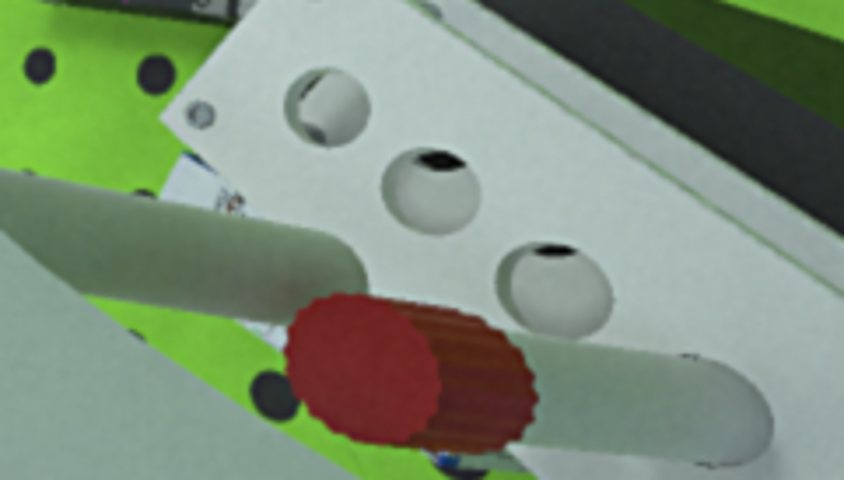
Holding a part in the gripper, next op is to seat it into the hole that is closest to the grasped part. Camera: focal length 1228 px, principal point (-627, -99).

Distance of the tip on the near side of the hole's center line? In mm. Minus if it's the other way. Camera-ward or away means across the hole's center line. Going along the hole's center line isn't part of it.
-1
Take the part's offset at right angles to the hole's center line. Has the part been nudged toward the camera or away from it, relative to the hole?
Away from it
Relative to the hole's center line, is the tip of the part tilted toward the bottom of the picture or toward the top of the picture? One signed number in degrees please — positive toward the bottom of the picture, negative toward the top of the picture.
0.7
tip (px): (319, 281)
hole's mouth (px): (552, 290)
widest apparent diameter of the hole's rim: 123 px
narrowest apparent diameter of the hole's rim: 94 px
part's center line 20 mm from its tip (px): (197, 259)
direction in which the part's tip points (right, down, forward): [0.92, 0.22, 0.33]
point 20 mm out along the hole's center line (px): (452, 273)
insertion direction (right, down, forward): [0.92, 0.21, 0.33]
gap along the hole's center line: 43 mm
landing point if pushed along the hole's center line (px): (543, 316)
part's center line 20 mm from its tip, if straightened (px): (198, 262)
